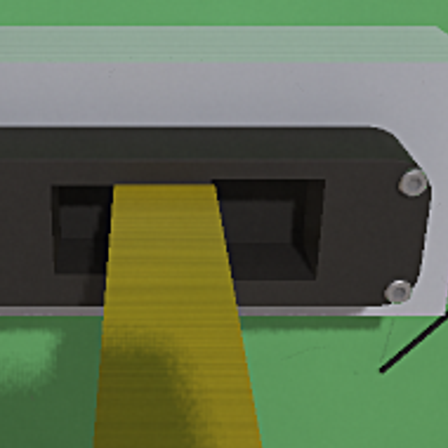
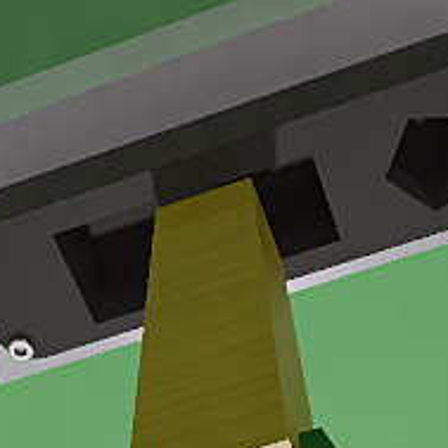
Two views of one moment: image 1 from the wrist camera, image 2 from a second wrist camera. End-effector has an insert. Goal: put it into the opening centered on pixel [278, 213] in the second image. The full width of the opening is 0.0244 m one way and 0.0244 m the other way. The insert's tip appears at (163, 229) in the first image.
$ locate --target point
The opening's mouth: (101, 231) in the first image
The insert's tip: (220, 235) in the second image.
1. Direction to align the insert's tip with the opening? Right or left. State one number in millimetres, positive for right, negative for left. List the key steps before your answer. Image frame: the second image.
Tip at (220, 235), opening at (278, 213)
Gap along the axis ≈ 0.3 mm
Pushed straight in, it lands at (220, 235)
Its miss has a component of 60.5 px left
Scale that way ≈ 4.11 px/mm
Offset = 60.5 / 4.11 = 14.7 mm
So: +14.7
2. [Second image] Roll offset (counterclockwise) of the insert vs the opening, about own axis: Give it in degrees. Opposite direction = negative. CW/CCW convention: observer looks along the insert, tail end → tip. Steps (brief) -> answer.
Across its tip, its midline runs from (174, 250) to (266, 220)
Matched to the opening, that would run from (174, 250) to (266, 220)
So it's rolled about 0°
So: 0
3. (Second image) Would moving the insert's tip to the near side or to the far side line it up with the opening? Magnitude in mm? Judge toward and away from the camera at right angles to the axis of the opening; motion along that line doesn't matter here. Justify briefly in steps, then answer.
The second image: tip at (220, 235), opening at (278, 213)
The first image: tip at (163, 229), opening at (101, 231)
Let g be the gap along the axis, d the offset away from the second image's camera, and s the offset to the right in the second image
s ≈ -14.7 mm
In the second image it looks 2.5 mm out along the axis: 0.44 g + 0.9 d + 0.07 s = 2.5
In the first image it looks -1.7 mm out along the axis: 0.45 g - 0.89 d - 0.11 s = -1.7
Solving: g = 0.2 mm, d = 3.8 mm
So: 3.8 mm to the near side
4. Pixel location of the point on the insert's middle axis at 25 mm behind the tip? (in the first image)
(166, 281)
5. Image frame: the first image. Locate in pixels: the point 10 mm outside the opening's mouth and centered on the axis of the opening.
(100, 250)
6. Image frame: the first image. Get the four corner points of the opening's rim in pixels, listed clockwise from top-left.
(50, 185), (151, 185), (151, 274), (54, 274)
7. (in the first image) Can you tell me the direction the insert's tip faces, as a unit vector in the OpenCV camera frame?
[0.00, -0.41, 0.91]
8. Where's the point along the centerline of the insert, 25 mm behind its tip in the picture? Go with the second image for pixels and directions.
(222, 286)
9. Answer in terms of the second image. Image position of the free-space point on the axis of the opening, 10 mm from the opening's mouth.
(282, 232)
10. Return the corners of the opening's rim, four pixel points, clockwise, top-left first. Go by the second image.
(213, 186), (311, 153), (341, 240), (247, 270)
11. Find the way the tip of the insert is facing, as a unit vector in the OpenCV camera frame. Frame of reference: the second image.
[0.00, -0.39, 0.92]
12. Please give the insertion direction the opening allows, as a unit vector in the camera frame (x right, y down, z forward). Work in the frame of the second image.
[0.00, -0.40, 0.92]
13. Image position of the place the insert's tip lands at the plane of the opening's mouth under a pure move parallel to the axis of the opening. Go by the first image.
(163, 229)
